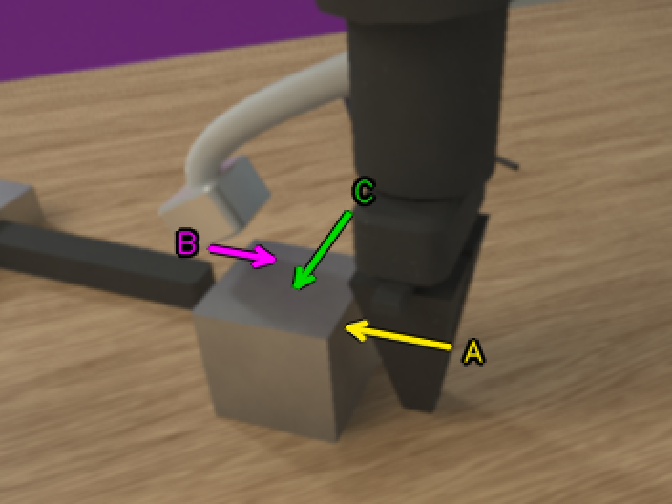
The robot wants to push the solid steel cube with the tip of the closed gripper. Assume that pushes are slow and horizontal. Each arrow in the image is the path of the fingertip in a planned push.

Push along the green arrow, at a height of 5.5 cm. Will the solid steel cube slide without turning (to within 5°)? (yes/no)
yes

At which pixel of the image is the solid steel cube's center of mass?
[294, 339]

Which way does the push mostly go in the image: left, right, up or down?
down

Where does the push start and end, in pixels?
From [348, 214] to [297, 285]
